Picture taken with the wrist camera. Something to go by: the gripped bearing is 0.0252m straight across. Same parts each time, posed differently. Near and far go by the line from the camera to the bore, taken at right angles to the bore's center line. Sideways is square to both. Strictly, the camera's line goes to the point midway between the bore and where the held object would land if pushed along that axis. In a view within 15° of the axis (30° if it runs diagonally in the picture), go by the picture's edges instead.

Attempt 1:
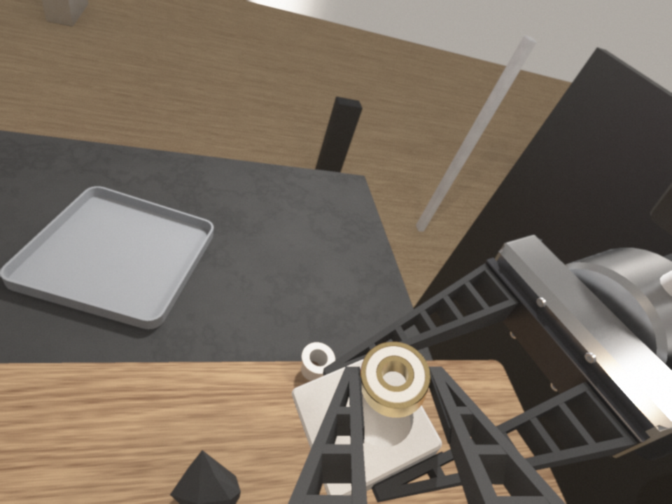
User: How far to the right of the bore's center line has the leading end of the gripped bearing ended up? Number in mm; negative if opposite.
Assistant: +2

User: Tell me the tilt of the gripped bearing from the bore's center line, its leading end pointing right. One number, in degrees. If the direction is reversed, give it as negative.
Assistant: +2

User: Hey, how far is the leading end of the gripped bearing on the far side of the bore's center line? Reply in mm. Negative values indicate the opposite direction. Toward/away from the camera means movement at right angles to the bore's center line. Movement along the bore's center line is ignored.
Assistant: +5

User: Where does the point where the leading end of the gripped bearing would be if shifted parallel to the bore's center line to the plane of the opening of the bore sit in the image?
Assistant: (388, 403)

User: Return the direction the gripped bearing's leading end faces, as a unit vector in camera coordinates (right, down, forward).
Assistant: [0.06, 0.63, 0.77]

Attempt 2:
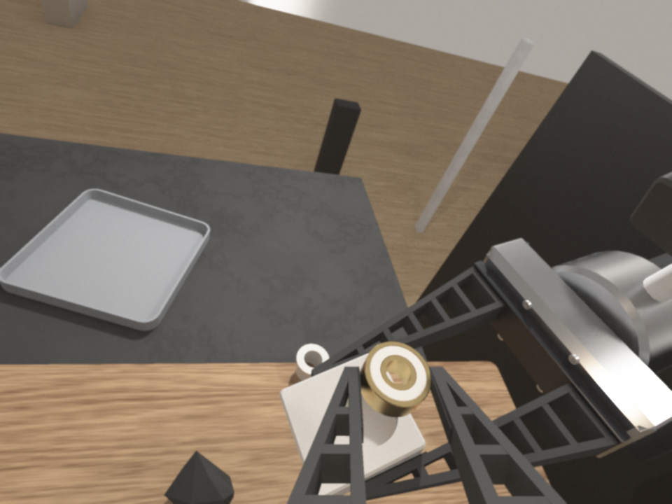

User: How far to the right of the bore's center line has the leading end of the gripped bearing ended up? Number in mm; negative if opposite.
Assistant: +7

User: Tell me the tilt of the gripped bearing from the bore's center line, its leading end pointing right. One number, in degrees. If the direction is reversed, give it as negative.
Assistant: -11

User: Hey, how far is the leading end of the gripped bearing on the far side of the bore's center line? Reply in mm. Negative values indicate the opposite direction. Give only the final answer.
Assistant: +5

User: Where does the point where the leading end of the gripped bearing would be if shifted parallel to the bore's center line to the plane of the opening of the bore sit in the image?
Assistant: (385, 407)

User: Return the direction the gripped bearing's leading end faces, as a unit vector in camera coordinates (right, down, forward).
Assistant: [-0.19, 0.66, 0.73]

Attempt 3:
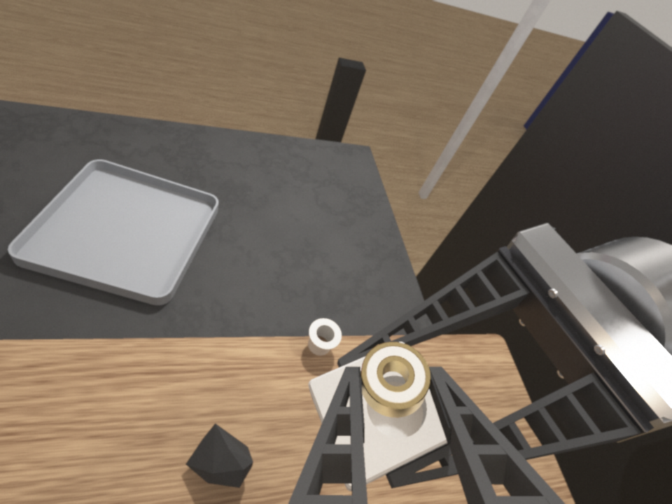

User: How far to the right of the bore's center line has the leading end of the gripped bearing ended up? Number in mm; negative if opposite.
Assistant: -4

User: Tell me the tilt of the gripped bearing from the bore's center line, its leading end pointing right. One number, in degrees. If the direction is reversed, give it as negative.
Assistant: 0

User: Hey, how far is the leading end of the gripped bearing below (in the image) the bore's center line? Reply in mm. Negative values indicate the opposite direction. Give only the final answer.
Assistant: -2

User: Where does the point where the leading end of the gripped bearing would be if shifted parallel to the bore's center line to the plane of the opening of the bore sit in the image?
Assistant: (386, 400)

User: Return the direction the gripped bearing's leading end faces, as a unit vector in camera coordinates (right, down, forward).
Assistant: [0.02, 0.63, 0.78]

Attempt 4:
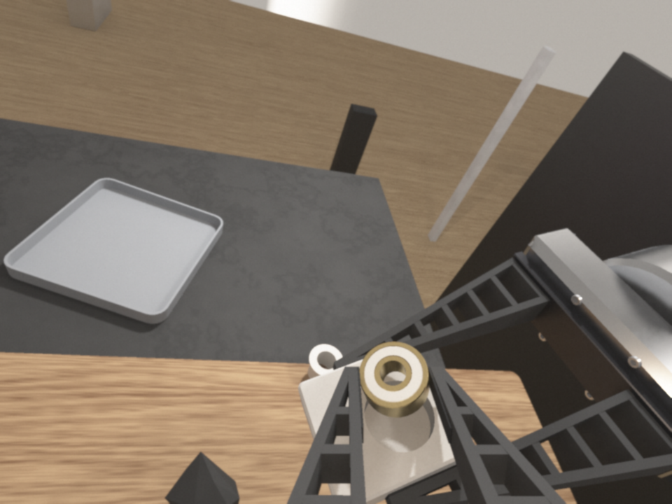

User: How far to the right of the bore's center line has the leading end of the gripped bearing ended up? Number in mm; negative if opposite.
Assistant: -4

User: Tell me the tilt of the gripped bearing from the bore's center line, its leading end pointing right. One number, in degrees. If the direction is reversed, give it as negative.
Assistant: +11

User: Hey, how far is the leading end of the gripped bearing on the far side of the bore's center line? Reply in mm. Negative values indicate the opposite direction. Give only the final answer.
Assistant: +9

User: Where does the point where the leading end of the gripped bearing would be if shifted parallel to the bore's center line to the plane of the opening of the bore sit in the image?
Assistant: (394, 387)

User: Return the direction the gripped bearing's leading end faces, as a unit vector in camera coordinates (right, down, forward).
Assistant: [0.22, 0.64, 0.74]

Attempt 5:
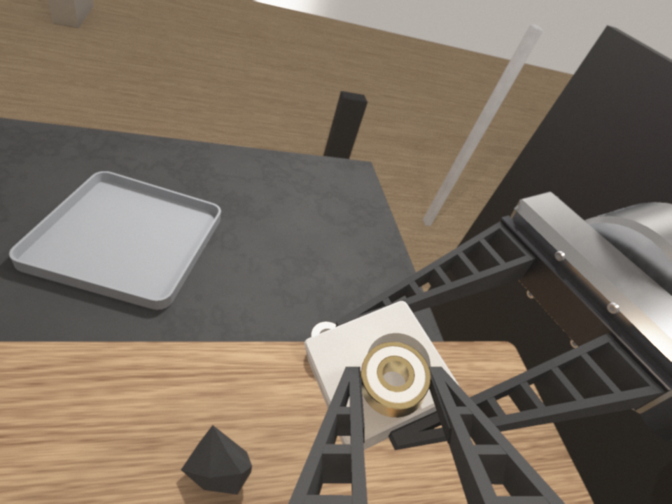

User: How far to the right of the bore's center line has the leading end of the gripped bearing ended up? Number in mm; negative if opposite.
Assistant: 0

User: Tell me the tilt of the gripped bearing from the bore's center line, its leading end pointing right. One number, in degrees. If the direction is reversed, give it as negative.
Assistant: -1

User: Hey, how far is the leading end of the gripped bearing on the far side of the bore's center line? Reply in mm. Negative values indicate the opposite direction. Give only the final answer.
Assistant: -11

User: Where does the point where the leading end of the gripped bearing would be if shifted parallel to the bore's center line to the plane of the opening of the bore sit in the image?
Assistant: (392, 387)

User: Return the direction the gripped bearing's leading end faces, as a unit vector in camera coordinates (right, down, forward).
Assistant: [0.02, 0.63, 0.78]

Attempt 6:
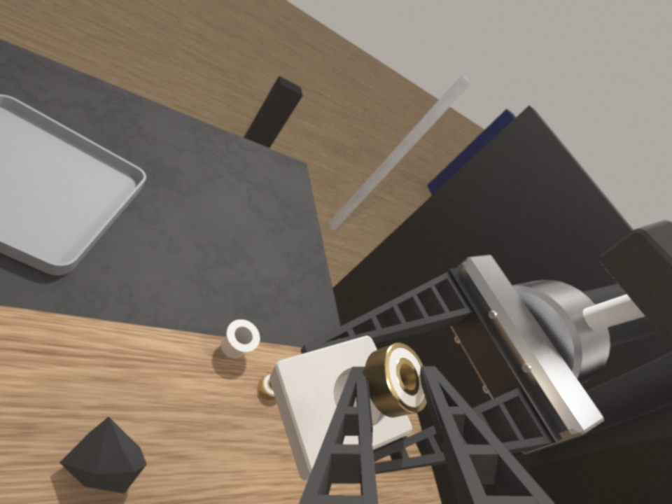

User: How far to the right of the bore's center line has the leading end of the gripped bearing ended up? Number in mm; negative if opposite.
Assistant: 0

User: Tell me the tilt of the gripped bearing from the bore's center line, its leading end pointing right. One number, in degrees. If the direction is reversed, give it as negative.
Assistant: -26

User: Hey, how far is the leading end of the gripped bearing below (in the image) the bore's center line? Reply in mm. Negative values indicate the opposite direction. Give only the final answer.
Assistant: +3

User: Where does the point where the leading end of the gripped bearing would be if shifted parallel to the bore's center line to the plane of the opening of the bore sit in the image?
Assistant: (362, 403)

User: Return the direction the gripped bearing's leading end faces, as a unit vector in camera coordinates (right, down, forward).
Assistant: [-0.69, 0.42, 0.59]

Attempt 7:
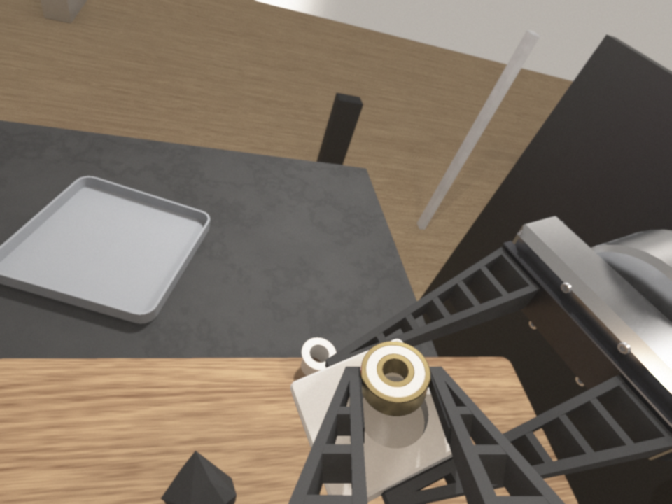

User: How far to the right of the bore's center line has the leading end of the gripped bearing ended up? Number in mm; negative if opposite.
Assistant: -2

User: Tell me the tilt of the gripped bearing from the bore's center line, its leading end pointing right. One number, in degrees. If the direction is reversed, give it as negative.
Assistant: +3

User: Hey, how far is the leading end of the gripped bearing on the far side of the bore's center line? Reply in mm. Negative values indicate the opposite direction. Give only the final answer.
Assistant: +9

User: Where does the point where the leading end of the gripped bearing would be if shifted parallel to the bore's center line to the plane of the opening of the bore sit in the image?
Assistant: (392, 386)

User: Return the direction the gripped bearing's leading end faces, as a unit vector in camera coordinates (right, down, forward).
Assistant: [0.02, 0.74, 0.67]

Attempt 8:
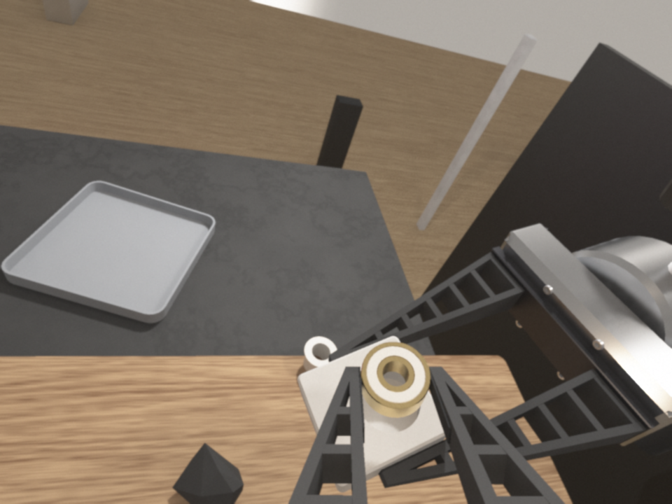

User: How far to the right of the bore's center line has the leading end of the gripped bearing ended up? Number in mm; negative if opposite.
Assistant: 0

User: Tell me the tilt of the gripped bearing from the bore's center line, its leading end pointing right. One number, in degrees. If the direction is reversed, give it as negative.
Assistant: 0

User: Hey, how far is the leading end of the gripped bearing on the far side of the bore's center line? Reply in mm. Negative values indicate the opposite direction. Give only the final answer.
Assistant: 0

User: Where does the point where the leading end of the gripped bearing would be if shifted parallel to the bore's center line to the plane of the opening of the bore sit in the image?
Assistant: (389, 399)

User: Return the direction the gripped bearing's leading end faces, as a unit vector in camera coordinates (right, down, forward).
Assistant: [0.02, 0.63, 0.78]
